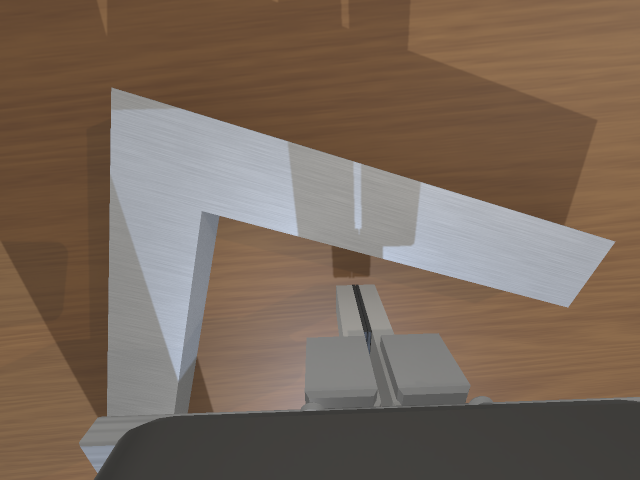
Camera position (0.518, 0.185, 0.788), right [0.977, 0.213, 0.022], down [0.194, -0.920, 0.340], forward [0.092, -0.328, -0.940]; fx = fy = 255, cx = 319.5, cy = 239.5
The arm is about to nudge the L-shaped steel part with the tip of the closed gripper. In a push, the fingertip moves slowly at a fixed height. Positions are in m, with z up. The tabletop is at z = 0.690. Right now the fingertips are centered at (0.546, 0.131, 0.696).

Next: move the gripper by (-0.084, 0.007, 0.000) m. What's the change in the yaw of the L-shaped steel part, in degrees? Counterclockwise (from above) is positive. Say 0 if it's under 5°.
0

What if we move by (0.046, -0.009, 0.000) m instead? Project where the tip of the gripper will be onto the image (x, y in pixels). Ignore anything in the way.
(448, 331)
